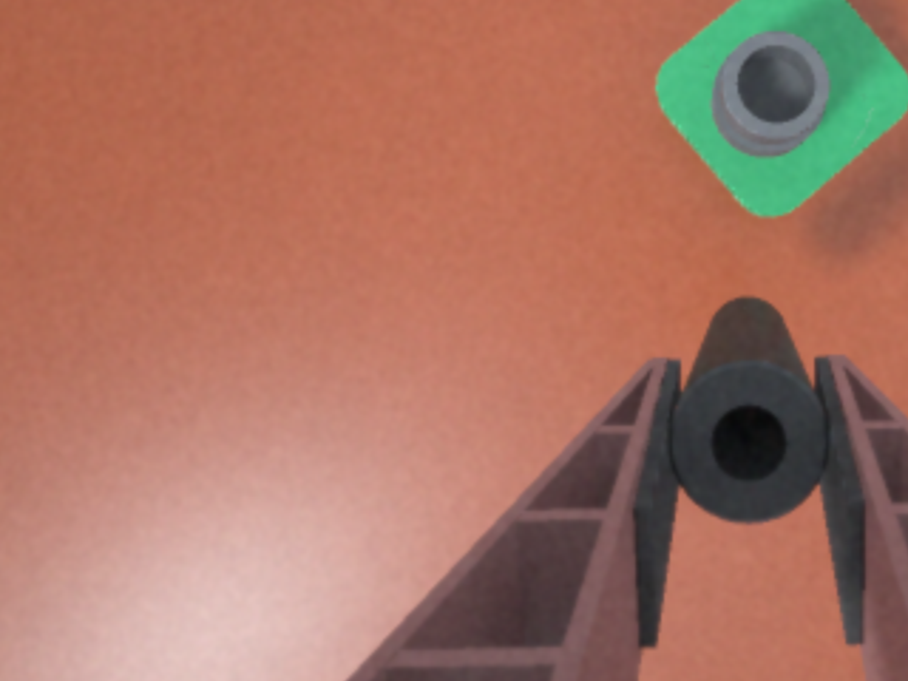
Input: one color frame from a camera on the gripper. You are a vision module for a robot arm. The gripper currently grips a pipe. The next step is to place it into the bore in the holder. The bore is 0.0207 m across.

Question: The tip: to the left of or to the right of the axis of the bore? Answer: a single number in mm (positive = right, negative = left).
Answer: -7.7

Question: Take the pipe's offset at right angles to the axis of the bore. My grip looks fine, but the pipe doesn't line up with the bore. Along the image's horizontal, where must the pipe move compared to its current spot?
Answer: To the right of it.

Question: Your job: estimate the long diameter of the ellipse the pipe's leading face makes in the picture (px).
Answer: 80

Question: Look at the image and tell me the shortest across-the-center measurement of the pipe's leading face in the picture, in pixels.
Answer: 79

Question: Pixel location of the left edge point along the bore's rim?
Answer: (737, 83)

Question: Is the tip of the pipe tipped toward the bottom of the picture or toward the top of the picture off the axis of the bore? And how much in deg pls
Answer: 0.3° up

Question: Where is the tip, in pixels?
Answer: (747, 336)

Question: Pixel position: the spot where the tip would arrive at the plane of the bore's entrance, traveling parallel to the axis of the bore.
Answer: (746, 335)

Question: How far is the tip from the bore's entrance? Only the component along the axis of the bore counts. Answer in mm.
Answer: Unclear when looking along the axis: roughly 0 to 16 mm. A look from the side would help.

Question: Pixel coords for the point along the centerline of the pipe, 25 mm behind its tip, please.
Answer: (747, 350)

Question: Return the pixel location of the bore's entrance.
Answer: (776, 84)

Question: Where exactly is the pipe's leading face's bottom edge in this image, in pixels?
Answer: (747, 376)

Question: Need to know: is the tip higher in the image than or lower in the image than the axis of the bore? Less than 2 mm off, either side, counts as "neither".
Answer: Lower

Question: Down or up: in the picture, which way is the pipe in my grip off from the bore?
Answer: down

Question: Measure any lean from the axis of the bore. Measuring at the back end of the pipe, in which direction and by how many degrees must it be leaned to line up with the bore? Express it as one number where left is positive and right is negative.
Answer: -3.9°

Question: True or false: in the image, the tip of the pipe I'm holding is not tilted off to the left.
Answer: True
